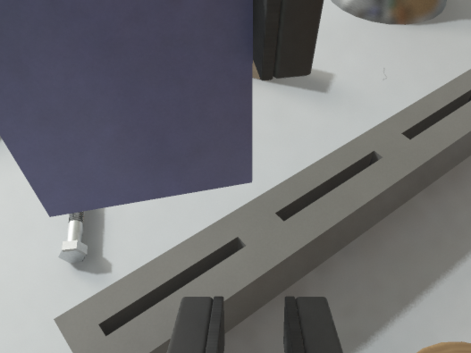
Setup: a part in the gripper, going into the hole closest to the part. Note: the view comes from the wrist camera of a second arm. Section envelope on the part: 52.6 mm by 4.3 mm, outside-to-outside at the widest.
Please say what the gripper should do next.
Turn the part 26° anticlockwise, as seen from its tail end. Move the part 1.2 mm to the right and 6.6 mm toward the viewer. Then slide it straight in.
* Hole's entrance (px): [177, 282]
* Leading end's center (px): [153, 193]
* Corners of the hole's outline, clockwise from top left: [98, 324], [237, 236], [246, 245], [105, 336]
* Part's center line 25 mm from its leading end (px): [133, 121]
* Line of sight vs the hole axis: 29°
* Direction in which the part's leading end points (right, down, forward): [0.00, 0.59, 0.81]
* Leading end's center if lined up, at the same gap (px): [162, 211]
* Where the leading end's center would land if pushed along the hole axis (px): [169, 266]
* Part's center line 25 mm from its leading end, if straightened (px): [136, 120]
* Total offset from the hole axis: 6.7 mm
